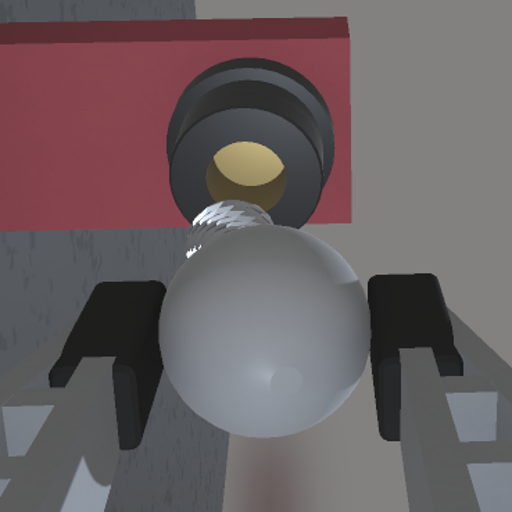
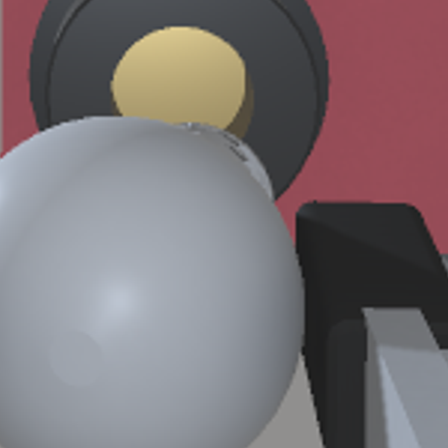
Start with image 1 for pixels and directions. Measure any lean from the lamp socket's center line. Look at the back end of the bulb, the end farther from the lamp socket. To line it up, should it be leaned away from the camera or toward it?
Away

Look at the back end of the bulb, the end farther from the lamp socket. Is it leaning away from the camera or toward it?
Toward it

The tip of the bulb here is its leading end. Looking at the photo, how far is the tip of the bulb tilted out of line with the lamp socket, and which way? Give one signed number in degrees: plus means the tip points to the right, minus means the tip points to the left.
-11.6°

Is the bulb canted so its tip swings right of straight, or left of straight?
Left

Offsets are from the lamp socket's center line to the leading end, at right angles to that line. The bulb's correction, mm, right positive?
1 mm

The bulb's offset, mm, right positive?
-1 mm

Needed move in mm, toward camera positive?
-3 mm
